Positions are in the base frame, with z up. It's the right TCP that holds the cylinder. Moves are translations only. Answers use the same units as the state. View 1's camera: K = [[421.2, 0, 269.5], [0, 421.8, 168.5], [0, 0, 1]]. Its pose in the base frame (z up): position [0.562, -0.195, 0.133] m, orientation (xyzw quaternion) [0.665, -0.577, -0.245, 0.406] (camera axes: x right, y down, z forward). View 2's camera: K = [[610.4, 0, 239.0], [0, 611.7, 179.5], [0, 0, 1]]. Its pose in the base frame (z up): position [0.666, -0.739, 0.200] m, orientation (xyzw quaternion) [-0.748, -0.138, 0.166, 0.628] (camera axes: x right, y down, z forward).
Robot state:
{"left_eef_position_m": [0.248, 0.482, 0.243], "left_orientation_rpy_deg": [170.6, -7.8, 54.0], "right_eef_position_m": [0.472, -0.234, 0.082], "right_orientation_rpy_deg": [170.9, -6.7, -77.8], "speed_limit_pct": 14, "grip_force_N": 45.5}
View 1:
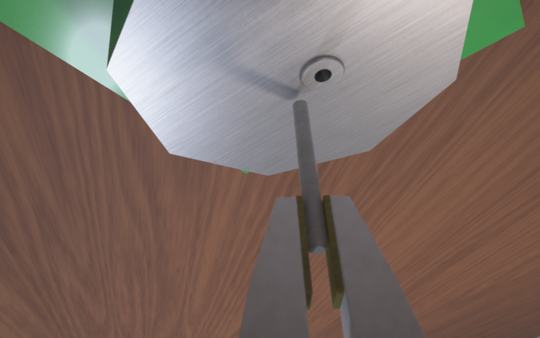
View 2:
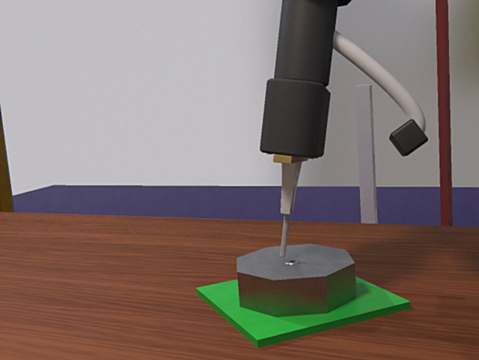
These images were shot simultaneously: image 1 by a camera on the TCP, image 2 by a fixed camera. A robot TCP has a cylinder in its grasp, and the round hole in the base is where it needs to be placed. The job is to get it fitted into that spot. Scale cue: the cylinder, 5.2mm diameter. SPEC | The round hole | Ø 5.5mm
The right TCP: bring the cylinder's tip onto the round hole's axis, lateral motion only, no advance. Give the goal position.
[0.483, -0.239, 0.082]
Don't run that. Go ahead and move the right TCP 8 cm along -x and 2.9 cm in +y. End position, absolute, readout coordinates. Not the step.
[0.392, -0.205, 0.082]
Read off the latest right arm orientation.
[170.9, -6.7, -77.8]
